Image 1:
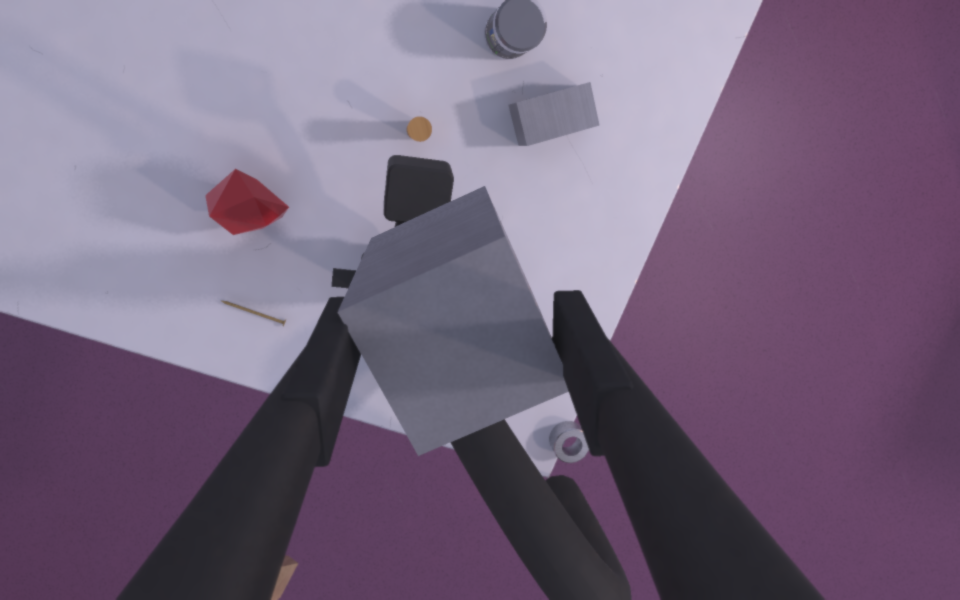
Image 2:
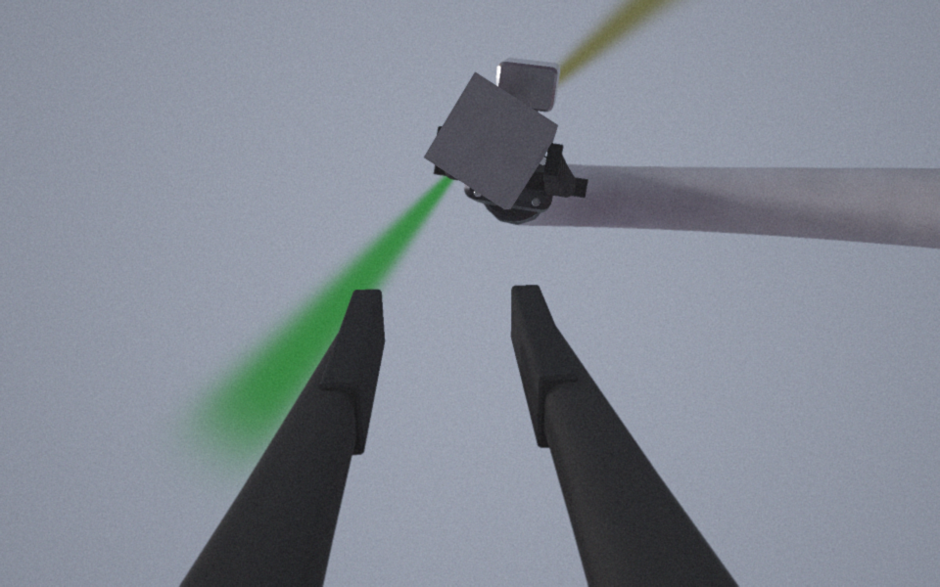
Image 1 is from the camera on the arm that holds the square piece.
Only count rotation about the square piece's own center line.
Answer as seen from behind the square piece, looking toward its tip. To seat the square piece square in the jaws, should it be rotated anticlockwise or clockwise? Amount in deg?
23° clockwise

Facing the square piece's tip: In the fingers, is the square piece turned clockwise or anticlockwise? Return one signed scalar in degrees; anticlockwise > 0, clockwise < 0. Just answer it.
-23

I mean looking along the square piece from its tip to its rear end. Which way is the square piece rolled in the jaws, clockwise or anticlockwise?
Clockwise

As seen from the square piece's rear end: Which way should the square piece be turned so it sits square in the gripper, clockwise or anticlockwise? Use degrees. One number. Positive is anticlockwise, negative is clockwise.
-23
